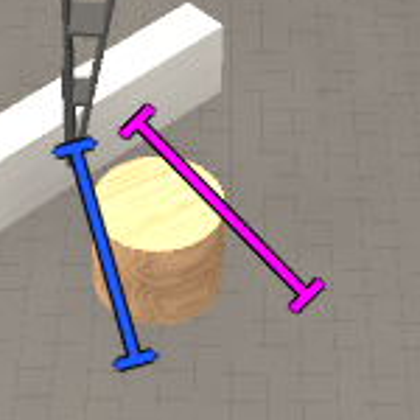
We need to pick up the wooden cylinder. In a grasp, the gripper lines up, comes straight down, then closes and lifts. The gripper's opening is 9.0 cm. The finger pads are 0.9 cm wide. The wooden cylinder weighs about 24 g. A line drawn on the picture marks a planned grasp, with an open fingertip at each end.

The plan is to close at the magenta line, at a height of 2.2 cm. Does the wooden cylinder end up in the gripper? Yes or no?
No
